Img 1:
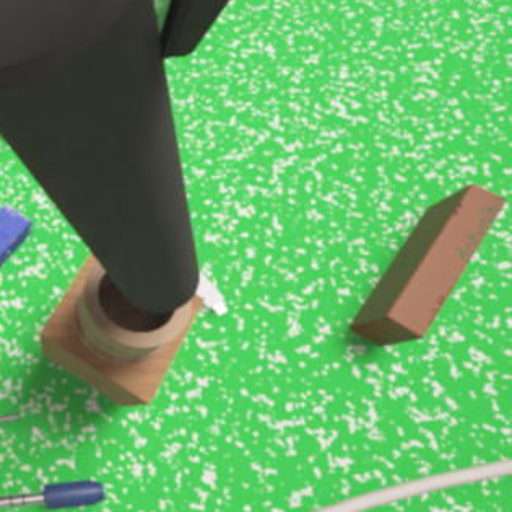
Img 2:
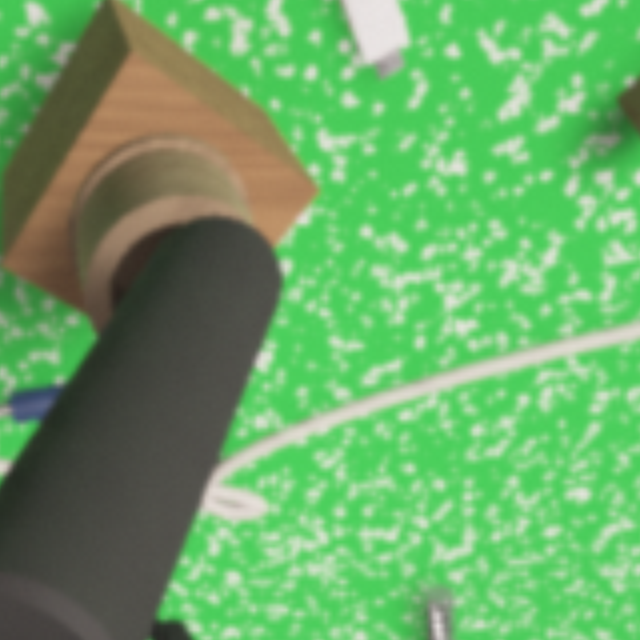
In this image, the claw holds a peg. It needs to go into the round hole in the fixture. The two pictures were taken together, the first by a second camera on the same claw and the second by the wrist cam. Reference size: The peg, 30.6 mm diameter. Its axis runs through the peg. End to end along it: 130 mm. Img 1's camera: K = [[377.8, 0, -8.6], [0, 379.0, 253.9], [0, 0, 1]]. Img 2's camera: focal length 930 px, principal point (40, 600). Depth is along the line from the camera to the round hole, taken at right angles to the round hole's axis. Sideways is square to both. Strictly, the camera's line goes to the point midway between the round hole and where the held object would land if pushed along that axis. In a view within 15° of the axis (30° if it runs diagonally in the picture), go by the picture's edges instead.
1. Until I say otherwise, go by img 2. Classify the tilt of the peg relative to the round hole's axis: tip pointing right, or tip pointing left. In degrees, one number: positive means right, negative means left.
19
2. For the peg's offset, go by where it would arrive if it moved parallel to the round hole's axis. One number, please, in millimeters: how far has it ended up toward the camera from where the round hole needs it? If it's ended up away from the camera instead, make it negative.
+1.8 mm
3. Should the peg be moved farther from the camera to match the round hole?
Yes
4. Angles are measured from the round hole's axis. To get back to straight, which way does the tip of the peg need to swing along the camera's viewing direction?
Toward the camera
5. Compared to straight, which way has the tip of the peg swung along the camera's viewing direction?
Away from the camera
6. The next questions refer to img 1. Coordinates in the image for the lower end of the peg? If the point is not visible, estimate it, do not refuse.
(158, 277)
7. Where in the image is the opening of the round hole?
(136, 295)
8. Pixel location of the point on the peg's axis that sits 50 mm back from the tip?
(135, 227)
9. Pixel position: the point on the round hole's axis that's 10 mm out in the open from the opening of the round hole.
(142, 287)
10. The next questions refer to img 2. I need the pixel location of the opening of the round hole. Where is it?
(176, 290)
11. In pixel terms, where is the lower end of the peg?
(216, 280)
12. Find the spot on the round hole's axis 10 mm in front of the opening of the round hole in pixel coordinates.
(182, 309)
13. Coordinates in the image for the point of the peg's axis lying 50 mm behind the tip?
(162, 383)
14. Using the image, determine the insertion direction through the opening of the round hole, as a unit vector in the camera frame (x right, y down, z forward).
[-0.03, -0.68, 0.73]
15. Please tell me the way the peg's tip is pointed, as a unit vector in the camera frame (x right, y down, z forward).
[0.34, -0.64, 0.69]
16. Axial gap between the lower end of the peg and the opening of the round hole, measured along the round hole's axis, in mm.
6.7 mm
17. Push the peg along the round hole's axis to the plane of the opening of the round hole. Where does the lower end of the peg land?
(211, 267)
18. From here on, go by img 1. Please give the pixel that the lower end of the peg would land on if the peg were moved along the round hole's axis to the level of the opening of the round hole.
(154, 282)
